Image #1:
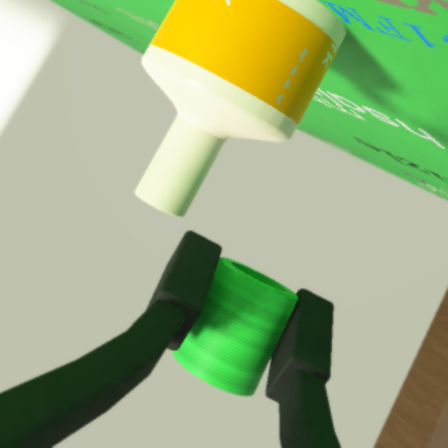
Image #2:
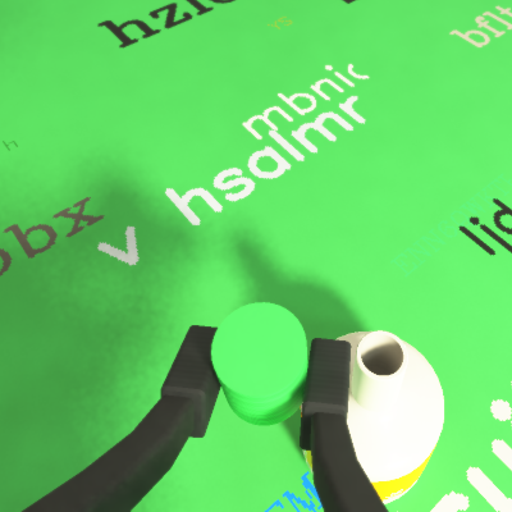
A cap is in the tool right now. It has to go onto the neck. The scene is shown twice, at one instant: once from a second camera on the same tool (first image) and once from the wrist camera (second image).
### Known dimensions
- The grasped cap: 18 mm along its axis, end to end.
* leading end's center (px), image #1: (259, 276)
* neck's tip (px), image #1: (159, 204)
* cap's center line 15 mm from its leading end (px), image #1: (221, 353)
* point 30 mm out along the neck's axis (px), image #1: (81, 345)
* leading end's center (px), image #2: (266, 381)
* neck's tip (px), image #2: (382, 354)
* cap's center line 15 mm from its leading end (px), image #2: (260, 353)
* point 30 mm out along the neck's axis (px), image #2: (398, 279)
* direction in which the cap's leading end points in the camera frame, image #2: [0.00, 0.64, 0.77]
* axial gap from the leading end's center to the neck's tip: 2.0 mm
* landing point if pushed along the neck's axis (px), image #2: (266, 385)
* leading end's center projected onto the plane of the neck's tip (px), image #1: (264, 266)

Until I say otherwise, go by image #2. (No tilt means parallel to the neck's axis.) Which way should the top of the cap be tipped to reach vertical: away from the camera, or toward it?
away

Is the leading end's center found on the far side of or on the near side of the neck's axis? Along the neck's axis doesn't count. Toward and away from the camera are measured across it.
near side

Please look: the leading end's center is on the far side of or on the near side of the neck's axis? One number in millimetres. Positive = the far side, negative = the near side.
-8.3

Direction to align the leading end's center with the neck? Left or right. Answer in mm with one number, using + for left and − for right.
-23.2

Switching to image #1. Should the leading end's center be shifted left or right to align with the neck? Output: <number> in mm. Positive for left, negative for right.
+23.7

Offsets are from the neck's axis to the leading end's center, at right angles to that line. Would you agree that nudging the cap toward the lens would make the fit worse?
Yes
